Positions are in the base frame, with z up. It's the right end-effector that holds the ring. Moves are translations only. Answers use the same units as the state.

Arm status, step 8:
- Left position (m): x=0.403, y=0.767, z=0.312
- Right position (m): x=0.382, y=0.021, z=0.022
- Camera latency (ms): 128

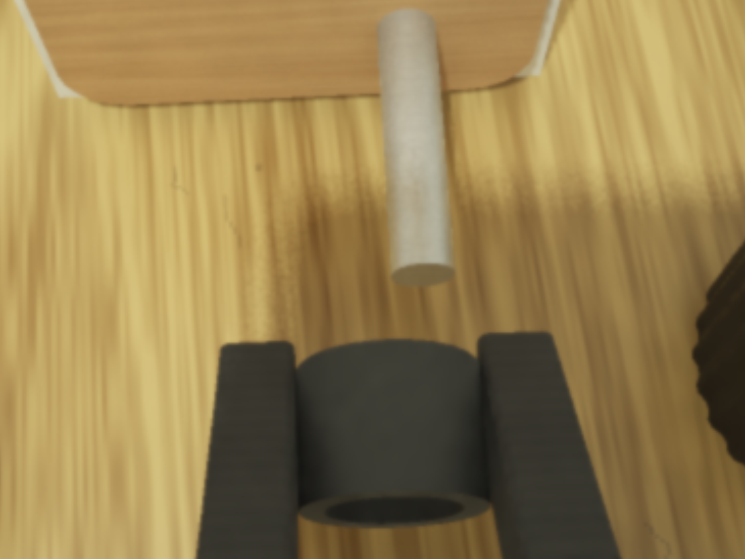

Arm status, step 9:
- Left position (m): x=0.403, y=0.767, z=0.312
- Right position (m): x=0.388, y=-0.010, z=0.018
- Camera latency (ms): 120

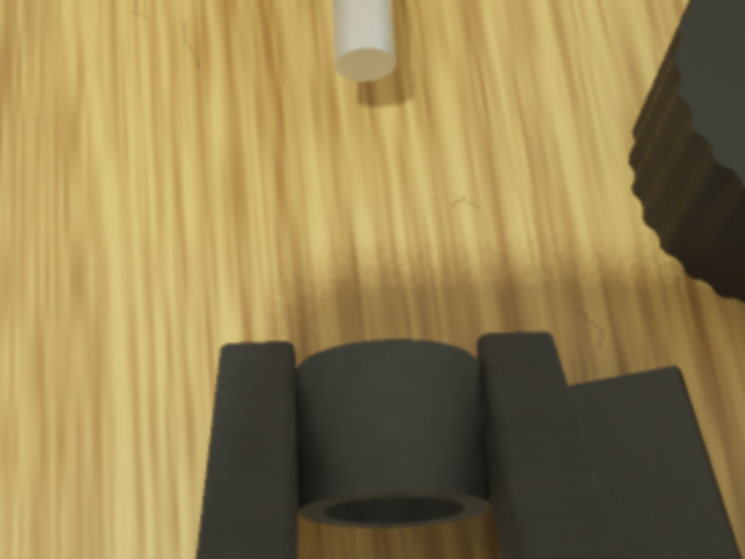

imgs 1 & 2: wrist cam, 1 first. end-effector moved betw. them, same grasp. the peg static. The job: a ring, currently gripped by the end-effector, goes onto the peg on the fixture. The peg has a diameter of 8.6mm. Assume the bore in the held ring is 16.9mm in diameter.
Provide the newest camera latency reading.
120 ms
